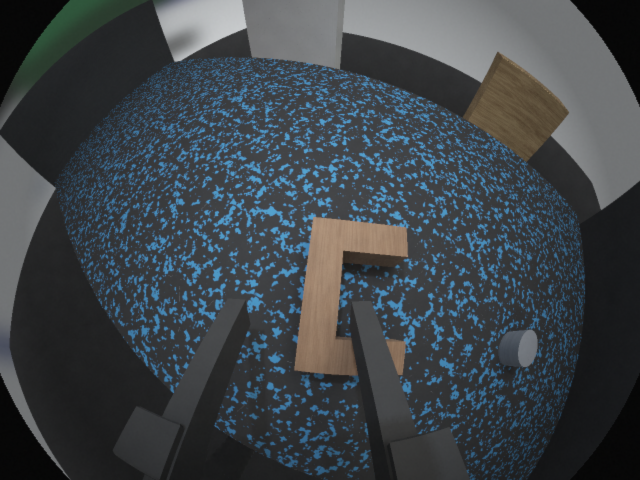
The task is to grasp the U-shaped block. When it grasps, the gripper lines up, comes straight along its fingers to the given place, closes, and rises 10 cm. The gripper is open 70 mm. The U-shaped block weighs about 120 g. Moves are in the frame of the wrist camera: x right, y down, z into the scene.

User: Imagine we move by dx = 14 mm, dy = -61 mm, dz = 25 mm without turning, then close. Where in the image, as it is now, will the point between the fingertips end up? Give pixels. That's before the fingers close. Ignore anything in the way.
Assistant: (318, 225)

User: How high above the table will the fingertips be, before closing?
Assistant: 44 mm

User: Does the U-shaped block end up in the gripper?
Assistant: No.

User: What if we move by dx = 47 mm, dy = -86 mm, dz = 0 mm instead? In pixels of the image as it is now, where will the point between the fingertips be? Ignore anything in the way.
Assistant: (368, 186)

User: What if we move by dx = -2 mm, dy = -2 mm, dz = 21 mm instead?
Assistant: (297, 303)

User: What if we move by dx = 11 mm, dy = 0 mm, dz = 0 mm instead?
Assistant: (314, 314)

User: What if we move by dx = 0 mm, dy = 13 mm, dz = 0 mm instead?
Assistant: (298, 331)

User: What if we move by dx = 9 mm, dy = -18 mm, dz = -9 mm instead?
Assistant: (310, 291)

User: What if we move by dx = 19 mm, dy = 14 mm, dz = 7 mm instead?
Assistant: (326, 329)

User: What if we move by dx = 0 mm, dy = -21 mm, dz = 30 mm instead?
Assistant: (301, 276)
